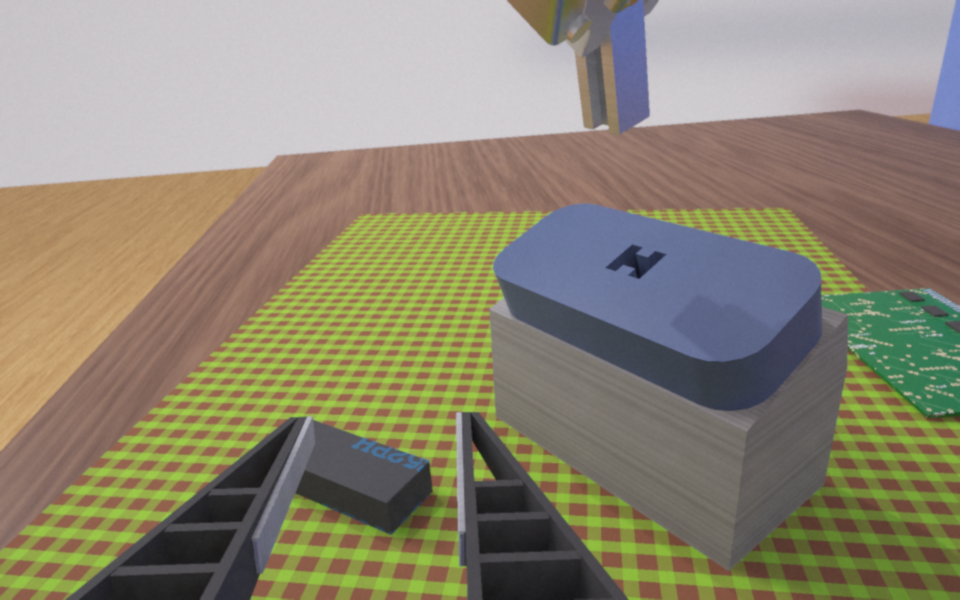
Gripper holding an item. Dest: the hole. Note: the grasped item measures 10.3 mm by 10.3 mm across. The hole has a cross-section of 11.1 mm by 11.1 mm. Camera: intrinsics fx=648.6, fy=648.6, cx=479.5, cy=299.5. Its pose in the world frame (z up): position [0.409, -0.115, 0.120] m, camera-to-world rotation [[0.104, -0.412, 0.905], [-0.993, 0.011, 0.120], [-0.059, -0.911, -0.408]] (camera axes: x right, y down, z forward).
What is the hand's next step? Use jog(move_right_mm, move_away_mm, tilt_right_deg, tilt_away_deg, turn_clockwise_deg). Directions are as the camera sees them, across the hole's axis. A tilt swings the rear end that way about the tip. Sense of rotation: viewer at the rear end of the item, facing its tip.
jog(-2.6, -2.2, -6, -1, 0)
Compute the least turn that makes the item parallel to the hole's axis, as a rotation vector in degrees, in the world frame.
[-6, -1, -1]
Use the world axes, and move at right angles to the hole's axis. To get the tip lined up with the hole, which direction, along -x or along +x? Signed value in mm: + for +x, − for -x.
-2.0
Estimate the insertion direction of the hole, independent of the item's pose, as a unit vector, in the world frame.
[0.23, -0.24, -0.94]
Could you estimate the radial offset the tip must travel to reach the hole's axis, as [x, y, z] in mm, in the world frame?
[-2.0, 2.5, -1.1]
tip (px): (616, 123)
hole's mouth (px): (635, 261)
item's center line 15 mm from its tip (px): (610, 55)
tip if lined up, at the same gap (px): (605, 130)
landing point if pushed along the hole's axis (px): (644, 254)
